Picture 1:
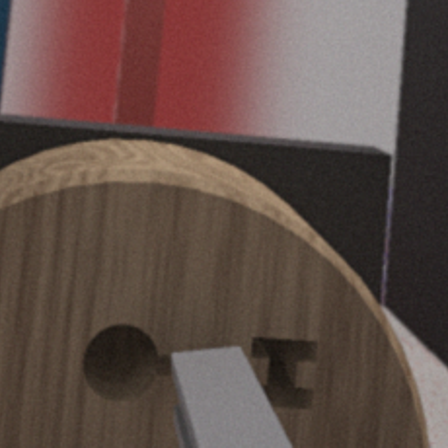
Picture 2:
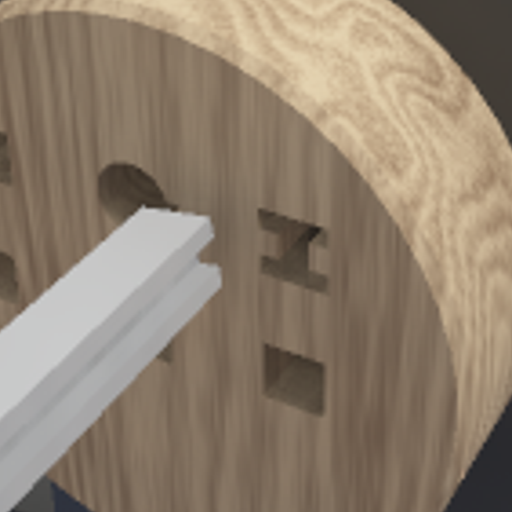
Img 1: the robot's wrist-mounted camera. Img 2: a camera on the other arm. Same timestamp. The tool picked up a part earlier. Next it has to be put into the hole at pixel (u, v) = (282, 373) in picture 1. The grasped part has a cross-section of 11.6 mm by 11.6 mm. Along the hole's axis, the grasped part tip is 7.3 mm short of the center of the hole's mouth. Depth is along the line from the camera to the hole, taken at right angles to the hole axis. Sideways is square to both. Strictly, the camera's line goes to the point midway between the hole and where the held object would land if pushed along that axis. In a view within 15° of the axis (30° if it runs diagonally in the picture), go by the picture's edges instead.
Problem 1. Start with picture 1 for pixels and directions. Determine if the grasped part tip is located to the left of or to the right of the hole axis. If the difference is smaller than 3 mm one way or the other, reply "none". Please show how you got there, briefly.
Tip at (207, 385), hole at (282, 373)
Gap along the axis ≈ 7.3 mm
Pushed straight in, it lands at (201, 364)
Its miss has a component of 71.8 px to the left
Scale that way ≈ 5.71 px/mm
Offset = 71.8 / 5.71 = 12.6 mm
=> Left
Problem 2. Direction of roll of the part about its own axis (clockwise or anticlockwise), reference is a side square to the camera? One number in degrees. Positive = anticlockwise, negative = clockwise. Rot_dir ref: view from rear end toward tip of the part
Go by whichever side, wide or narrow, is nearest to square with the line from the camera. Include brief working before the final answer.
Across its tip, its midline runs from (172, 389) to (241, 382)
Square to the camera, that would run from (175, 400) to (239, 371)
So it's rolled about 18° clockwise
=> -18
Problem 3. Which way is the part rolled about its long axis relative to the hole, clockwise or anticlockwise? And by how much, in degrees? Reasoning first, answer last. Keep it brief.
Across its tip, its midline runs from (172, 389) to (241, 382)
Matched to the hole, that would run from (172, 384) to (241, 387)
So it's rolled about 8° anticlockwise
=> 8° anticlockwise
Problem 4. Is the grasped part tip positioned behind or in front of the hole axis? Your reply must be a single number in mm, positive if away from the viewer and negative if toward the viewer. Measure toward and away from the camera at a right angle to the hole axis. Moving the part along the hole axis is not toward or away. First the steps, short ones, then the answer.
Picture 1: tip at (207, 385), hole at (282, 373)
Picture 2: tip at (182, 246), hole at (293, 251)
Let g be the gap along the axis, d the offset away from picture 1's camera, and s the offset to the right in picture 1
s ≈ -12.6 mm
In picture 1 it looks -3.9 mm out along the axis: 0.48 g + 0.87 d + 0.08 s = -3.9
In picture 2 it looks 10.6 mm out along the axis: 0.71 g + 0.33 d - 0.63 s = 10.6
Solving: g = 7.1 mm, d = -7.3 mm
=> -7.3
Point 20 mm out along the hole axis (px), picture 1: (316, 439)
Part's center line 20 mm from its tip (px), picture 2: (103, 322)
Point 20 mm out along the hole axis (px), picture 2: (220, 328)
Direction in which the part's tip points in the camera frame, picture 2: [0.37, -0.44, 0.82]
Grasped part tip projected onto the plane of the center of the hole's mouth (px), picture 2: (209, 221)
